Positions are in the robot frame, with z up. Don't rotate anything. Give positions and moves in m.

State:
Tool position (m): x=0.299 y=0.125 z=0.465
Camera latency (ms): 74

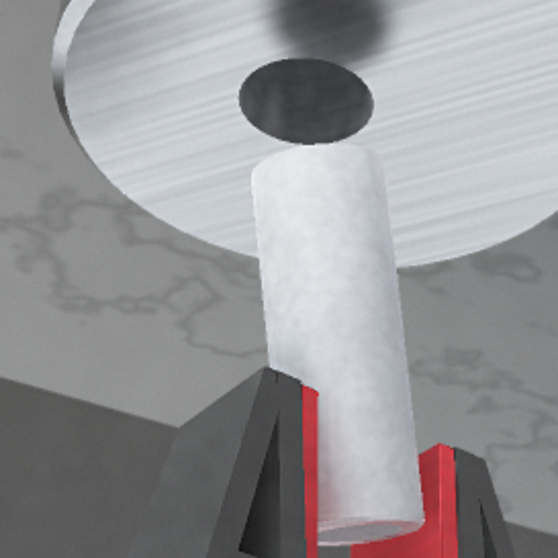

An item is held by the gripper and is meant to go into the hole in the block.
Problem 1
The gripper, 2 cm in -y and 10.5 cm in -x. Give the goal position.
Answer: x=0.194 y=0.105 z=0.465
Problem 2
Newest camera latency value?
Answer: 74 ms
